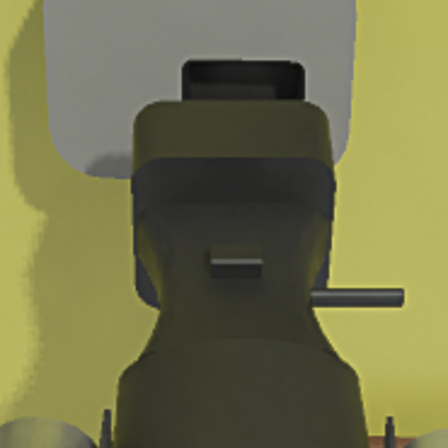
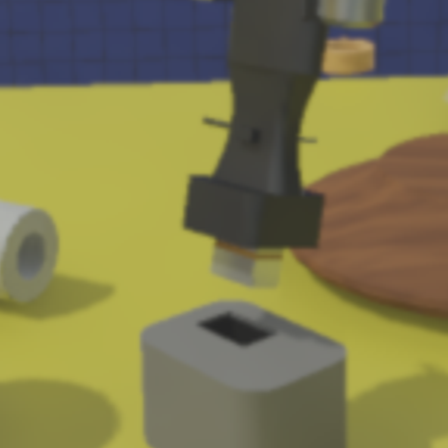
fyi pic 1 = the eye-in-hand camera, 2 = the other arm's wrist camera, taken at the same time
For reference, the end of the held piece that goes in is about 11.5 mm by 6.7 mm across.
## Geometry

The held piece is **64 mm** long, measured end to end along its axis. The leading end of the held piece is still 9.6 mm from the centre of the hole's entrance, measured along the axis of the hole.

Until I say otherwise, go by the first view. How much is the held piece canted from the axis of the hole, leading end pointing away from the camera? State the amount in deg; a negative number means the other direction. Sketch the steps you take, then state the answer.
If it were straight, the held piece would be seen about 20° from end-on
It's seen about 35° from end-on
Its tail end leans 35 - 20 = 15° further from the camera, so its leading end points nearer to the camera
Final answer: -15
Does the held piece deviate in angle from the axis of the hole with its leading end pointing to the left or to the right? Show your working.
Leading end at (228, 136)
30 mm back along its center line: (236, 321)
If it were straight, that would be at (220, 253)
The difference has a component of 19.6 px to the right
At about 10.73 px/mm, that's 19.6 / 10.73 = 1.8 mm
Its tail end leans asin(1.8 / 30) = 3° that way, so its leading end points to the left
Final answer: left
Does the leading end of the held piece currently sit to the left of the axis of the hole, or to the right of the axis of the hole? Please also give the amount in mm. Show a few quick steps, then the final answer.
Leading end at (228, 136), hole at (243, 100)
Gap along the axis ≈ 9.6 mm
Pushed straight in, it lands at (230, 105)
Its miss has a component of 12.0 px to the left
Scale that way ≈ 8.87 px/mm
Offset = 12.0 / 8.87 = 1.4 mm
Final answer: 1.4 mm left
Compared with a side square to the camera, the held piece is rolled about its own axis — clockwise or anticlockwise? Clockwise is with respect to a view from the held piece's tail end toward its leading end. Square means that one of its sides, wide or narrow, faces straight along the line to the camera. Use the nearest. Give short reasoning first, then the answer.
Across its leading end, its midline runs from (178, 136) to (279, 136)
Square to the camera, that would run from (178, 138) to (279, 133)
So it's rolled about 3° clockwise
Final answer: clockwise
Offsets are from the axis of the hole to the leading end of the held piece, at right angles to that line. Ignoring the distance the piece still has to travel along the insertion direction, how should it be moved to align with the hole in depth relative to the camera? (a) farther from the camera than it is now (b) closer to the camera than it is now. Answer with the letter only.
b
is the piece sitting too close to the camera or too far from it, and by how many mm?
too far from the camera, 0.7 mm
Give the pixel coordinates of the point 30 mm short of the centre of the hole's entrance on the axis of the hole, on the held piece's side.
(237, 205)
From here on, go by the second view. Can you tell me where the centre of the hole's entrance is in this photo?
(236, 328)
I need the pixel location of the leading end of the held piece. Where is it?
(243, 280)
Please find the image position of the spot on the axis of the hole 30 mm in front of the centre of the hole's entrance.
(234, 171)
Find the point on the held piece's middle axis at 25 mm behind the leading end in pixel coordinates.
(262, 142)
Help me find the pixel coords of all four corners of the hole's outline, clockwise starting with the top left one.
(198, 324), (230, 312), (276, 333), (243, 345)
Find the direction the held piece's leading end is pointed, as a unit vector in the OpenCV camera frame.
[-0.14, 0.99, 0.05]
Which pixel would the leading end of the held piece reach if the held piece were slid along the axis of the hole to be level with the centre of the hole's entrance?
(244, 329)
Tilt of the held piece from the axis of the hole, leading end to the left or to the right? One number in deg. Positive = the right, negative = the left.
-9
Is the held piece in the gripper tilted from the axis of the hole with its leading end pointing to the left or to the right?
left
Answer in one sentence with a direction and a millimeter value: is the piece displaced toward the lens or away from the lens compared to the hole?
It is displaced 0.6 mm toward the lens.
